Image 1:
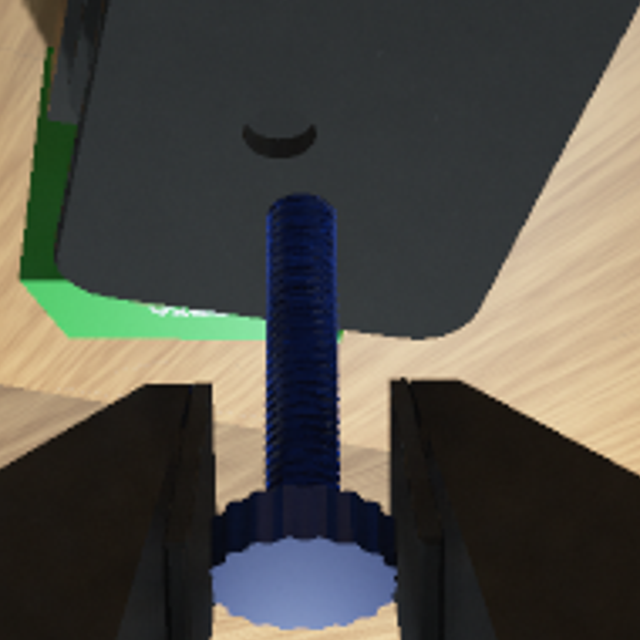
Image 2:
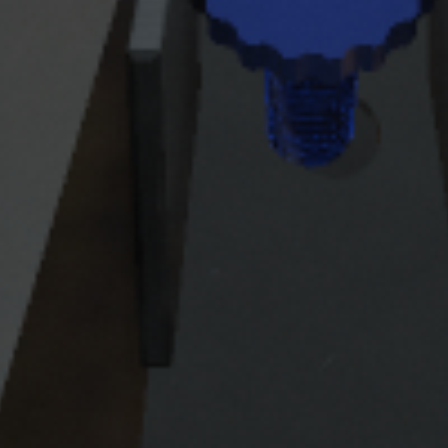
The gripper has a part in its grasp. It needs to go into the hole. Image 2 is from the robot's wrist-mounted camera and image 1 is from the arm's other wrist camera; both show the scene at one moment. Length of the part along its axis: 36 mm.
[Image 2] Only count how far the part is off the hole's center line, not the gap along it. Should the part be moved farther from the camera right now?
Yes

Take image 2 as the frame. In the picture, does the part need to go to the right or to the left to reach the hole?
It needs to go to the right.

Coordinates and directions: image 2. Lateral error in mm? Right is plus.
-2 mm

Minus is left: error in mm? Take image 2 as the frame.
-2 mm
